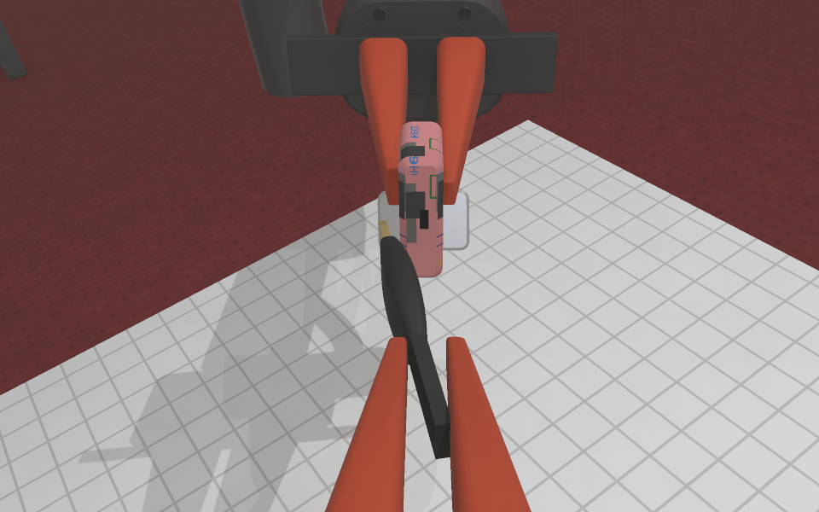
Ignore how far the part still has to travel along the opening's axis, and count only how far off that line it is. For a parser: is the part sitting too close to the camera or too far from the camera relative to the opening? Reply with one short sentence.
It is too far from the camera.
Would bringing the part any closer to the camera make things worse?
No
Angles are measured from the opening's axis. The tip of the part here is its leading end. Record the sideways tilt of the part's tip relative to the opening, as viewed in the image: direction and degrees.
Left, 11°
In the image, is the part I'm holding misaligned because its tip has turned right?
No
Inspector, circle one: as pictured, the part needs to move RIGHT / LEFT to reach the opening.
Right
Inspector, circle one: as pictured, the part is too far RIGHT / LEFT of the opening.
Left
